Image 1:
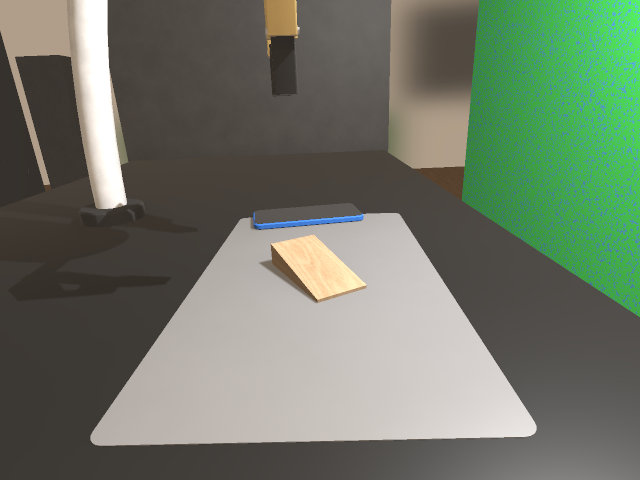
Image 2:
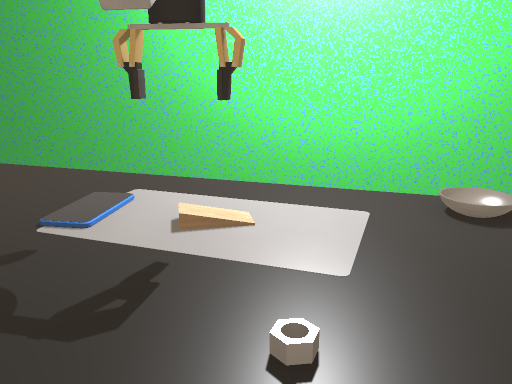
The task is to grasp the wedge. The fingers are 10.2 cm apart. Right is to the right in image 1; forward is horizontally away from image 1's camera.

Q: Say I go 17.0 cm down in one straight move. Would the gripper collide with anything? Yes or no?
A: Yes
